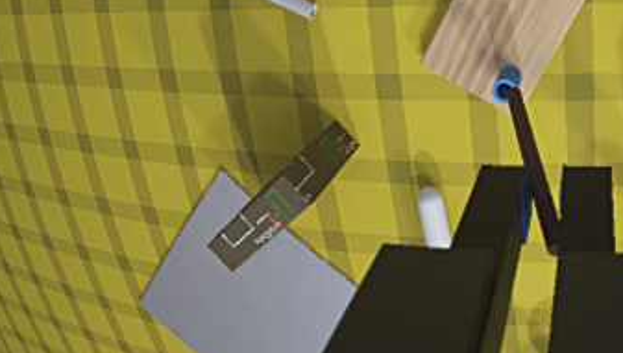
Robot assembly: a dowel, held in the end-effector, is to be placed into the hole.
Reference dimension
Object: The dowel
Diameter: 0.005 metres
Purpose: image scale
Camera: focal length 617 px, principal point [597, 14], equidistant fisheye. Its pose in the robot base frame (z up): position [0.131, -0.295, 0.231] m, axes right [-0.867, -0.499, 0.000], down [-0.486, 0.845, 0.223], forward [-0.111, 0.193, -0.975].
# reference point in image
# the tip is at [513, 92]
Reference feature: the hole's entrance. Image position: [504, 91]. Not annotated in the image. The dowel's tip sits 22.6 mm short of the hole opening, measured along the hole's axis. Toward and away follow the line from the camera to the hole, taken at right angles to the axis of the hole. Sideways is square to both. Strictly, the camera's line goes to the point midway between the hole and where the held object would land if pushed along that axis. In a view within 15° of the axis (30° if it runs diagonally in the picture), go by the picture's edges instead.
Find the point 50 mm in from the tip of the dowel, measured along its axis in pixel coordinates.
[541, 194]

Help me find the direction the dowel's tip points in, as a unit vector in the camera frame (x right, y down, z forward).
[-0.25, -0.41, 0.88]

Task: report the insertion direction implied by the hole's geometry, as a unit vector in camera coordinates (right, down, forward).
[0.00, -0.22, 0.97]

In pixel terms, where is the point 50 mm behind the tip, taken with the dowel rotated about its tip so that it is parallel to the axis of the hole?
[487, 162]

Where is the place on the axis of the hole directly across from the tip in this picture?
[494, 114]

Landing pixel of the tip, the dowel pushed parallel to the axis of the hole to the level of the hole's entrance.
[521, 71]

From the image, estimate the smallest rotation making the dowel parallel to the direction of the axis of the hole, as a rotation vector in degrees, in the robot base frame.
[3, 19, 0]

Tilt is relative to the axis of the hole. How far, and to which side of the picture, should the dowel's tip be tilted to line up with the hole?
18° to the right

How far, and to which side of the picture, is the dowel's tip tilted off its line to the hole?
18° to the left

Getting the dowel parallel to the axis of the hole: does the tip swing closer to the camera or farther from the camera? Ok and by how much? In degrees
Farther, 5 degrees

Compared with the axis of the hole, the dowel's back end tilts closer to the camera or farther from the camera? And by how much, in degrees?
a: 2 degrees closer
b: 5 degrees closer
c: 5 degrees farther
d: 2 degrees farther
c

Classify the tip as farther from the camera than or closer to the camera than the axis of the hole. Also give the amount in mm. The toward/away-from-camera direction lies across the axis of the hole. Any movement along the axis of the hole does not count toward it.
Closer, 9.7 mm

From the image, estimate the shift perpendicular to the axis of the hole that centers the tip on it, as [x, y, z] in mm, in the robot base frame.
[1.8, 10.0, 0.0]

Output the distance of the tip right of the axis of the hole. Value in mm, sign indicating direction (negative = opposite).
3.1

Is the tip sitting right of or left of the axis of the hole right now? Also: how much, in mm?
Right, 3.1 mm

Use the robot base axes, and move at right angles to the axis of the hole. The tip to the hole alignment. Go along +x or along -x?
+x

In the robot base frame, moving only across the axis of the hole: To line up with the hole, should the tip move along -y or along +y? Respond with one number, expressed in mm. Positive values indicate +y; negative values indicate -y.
10.0
